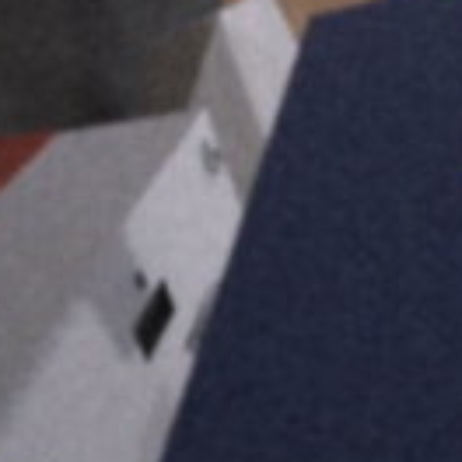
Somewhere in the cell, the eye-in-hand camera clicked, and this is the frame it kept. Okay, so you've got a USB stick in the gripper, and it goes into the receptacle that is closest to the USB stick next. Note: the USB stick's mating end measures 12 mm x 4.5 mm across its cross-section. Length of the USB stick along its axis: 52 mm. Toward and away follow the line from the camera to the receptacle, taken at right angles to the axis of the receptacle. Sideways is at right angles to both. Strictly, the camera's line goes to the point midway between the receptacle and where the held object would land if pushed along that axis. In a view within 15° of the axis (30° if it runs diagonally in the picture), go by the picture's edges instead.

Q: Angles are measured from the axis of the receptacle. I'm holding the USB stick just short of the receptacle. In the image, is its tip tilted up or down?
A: Down
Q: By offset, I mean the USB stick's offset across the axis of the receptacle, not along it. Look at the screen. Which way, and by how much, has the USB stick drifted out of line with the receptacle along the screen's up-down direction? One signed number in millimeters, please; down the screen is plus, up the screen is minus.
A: +2.0 mm
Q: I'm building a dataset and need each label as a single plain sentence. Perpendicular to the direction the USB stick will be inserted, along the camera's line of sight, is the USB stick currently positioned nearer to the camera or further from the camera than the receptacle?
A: It is positioned nearer to the camera.
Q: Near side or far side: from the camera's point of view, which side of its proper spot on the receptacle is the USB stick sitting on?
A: Near side
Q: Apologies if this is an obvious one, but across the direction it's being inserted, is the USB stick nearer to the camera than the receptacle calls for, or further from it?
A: nearer
